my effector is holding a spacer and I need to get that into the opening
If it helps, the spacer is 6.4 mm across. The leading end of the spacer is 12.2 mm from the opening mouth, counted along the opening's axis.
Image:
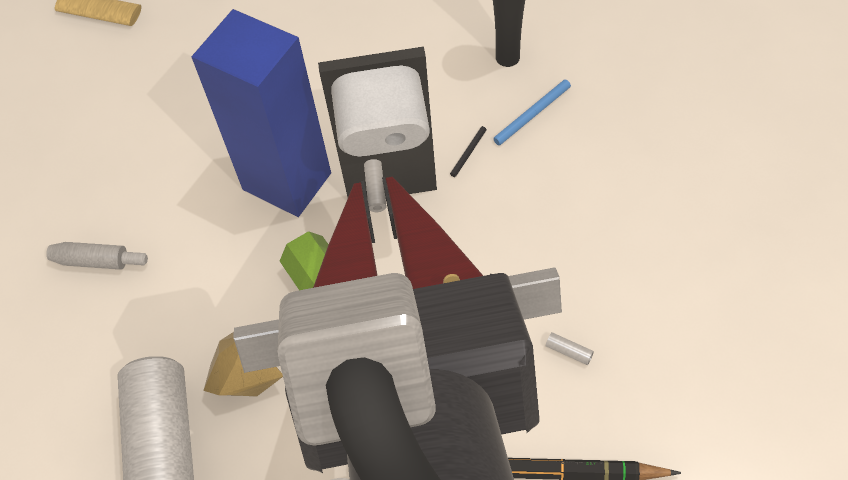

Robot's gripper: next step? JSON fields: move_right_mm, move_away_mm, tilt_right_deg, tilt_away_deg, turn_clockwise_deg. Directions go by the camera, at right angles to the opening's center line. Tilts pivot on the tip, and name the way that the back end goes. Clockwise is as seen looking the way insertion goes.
{"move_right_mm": 9.8, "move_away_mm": 3.6, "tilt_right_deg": 2, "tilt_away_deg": -1, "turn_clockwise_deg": 0}
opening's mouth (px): (395, 139)
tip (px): (372, 164)
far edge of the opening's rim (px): (396, 145)
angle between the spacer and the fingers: 26.8°
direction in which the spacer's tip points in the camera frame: [-0.12, -0.87, 0.48]
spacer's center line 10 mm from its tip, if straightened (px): (376, 186)
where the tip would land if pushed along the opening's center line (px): (368, 137)
